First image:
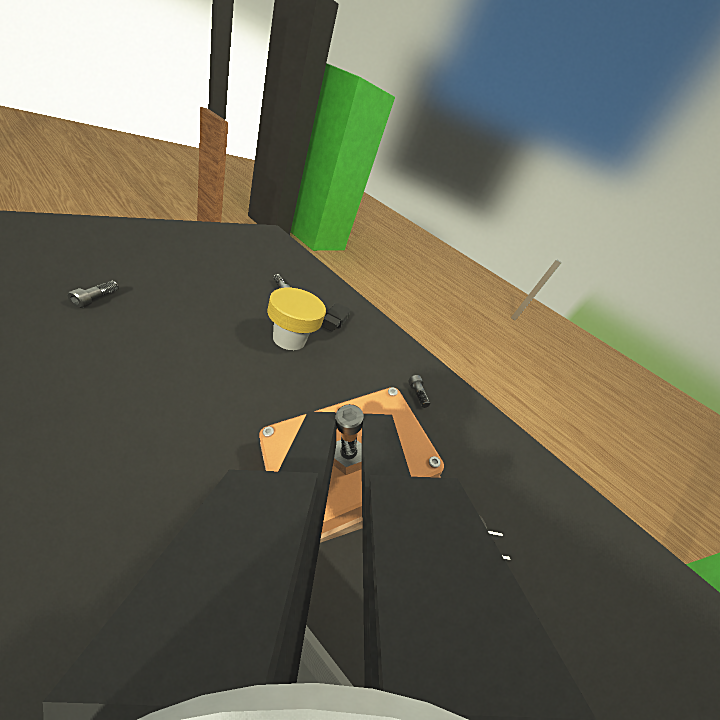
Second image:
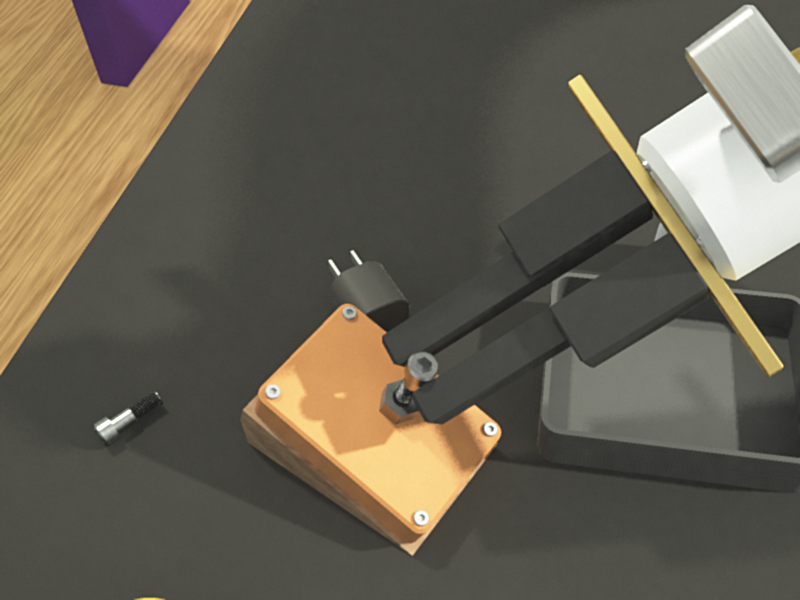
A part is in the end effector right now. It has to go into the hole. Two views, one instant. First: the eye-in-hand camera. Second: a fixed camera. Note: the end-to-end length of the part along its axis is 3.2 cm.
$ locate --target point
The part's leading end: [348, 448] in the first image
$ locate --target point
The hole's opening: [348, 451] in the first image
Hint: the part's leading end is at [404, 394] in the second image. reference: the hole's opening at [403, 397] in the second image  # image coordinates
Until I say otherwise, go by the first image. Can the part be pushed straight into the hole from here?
Yes. It's lined up and straight, so slide it straight in.
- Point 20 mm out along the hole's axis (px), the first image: [349, 431]
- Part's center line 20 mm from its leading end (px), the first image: [349, 428]
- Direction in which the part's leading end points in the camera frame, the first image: [-0.04, 0.68, 0.73]
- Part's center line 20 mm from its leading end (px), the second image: [416, 376]
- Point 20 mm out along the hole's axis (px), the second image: [414, 379]
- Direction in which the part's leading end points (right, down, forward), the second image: [-0.23, 0.45, 0.86]
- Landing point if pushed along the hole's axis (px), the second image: [402, 397]
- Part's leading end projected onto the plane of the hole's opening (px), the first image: [348, 451]
